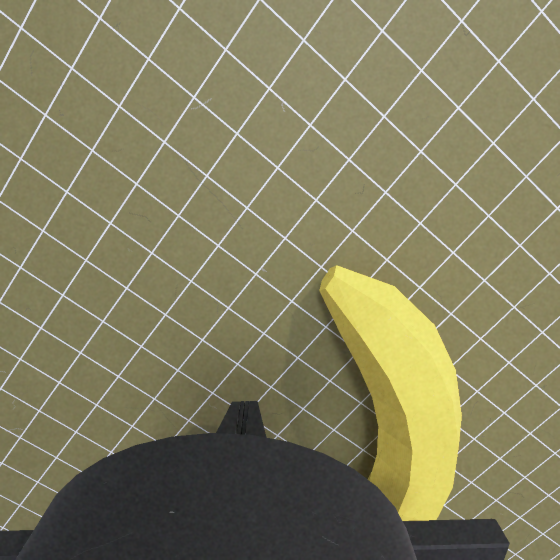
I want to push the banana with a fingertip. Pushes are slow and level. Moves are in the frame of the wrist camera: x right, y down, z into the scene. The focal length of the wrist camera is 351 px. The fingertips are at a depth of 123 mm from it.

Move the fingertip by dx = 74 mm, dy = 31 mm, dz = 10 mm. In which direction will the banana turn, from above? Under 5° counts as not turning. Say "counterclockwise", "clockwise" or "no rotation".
counterclockwise
